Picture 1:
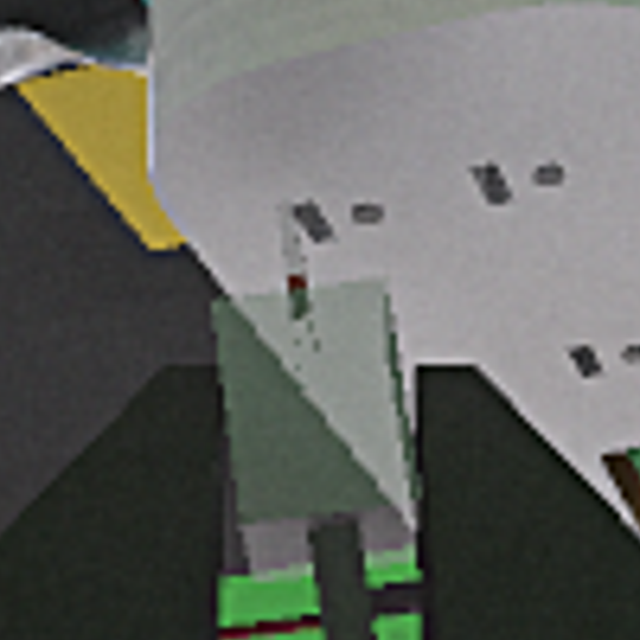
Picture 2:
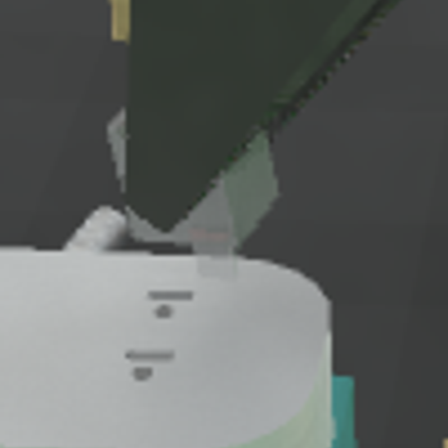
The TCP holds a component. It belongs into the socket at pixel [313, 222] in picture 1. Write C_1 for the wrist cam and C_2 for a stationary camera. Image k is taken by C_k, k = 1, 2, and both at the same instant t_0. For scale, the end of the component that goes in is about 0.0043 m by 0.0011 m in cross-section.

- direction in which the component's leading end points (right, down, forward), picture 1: [-0.14, -0.86, 0.50]
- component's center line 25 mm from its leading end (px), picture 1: (344, 606)
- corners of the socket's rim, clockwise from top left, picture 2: (148, 290), (194, 292), (191, 300), (145, 298)
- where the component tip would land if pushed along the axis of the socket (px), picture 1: (285, 180)

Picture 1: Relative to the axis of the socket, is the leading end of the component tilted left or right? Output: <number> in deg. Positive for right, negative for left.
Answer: -6
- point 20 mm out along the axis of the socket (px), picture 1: (325, 507)

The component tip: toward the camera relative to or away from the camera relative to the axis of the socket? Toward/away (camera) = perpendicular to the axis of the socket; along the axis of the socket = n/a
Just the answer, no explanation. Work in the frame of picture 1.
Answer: toward

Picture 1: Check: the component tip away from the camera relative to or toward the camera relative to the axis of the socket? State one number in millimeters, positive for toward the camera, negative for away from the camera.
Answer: 5

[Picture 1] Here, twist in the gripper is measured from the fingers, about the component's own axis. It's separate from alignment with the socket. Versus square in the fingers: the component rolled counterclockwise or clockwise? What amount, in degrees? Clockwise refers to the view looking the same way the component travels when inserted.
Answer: Can't tell exactly from this view: somewhere between 12 deg clockwise and 17 deg counterclockwise. I'd look again from closer, or from another side.

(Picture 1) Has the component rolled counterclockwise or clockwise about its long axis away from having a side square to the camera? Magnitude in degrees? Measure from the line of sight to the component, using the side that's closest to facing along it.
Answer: Hard to tell from this view: somewhere between 20 deg clockwise and 23 deg counterclockwise. A closer look or another angle would help.
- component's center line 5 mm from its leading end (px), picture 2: (211, 236)
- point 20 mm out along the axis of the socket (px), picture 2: (162, 129)
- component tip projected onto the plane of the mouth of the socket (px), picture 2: (220, 297)
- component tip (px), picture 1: (286, 216)

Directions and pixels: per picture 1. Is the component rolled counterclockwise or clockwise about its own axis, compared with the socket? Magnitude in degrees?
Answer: Unclear from this view: probably between 36 deg clockwise and 7 deg clockwise. A closer look or another angle would help.

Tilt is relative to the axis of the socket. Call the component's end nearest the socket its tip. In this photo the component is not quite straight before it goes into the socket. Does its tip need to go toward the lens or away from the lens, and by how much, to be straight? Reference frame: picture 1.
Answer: Away from the lens, 7°
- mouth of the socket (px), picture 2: (170, 295)
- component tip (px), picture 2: (219, 276)
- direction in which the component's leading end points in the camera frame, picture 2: [0.13, 0.89, 0.43]

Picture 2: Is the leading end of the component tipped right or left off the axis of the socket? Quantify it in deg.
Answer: right, 9 deg

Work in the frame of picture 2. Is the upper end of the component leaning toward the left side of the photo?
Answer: Yes
